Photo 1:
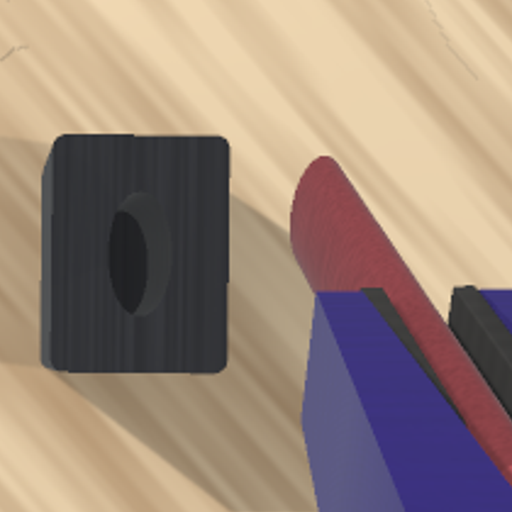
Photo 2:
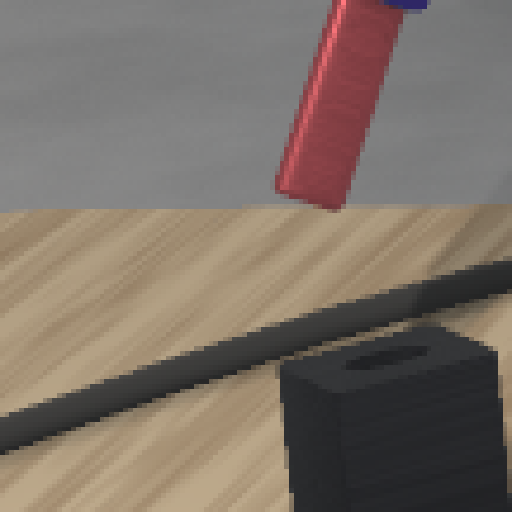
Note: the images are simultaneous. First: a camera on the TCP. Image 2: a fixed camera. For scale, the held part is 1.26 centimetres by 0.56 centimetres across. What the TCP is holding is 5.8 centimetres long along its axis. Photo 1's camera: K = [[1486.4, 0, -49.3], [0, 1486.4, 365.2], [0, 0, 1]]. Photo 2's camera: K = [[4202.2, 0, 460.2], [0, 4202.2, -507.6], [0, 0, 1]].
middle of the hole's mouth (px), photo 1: (140,254)
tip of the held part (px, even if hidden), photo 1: (316,211)
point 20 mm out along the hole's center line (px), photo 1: (162,241)
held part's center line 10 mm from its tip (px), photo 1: (339,251)
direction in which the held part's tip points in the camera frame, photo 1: [-0.01, -0.48, 0.88]
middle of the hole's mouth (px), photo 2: (386,357)
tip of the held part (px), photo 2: (306,203)
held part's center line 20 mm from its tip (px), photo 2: (346,76)
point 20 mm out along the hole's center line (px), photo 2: (373,227)
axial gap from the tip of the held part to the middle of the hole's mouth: 21.5 mm
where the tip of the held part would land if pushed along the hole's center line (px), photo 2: (320,341)
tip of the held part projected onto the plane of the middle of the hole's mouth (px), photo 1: (273,228)

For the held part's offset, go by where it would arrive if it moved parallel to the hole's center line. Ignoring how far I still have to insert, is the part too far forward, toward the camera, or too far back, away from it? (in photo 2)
It's too far back.

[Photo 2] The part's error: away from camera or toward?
Away from the camera.

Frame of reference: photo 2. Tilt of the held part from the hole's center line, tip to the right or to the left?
left

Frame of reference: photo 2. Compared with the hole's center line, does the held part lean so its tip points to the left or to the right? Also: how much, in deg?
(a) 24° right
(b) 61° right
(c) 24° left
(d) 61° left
c

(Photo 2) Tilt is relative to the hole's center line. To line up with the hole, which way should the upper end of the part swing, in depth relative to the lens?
Toward the lens

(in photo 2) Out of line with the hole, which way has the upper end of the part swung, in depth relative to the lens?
Away from the lens

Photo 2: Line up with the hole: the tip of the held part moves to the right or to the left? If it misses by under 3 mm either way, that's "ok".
right

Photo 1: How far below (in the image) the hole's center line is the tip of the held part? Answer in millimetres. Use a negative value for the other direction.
-2.9

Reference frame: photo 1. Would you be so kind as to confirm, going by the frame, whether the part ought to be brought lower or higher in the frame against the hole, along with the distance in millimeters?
Lower, 2.9 mm
